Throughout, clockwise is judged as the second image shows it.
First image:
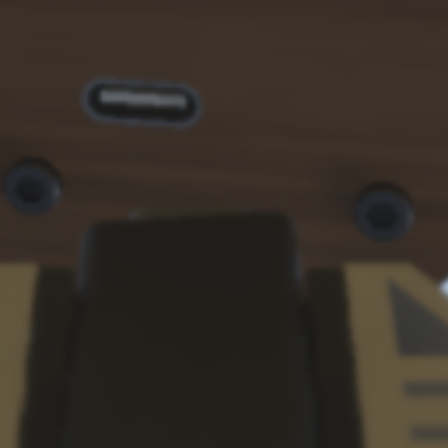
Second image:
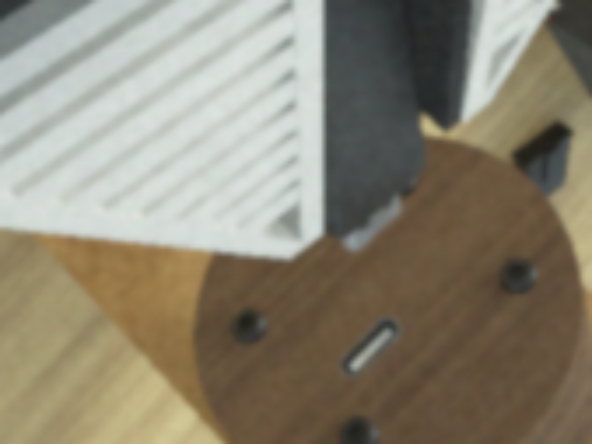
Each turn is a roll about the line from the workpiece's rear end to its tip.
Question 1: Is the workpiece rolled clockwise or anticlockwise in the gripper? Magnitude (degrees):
4 degrees anticlockwise
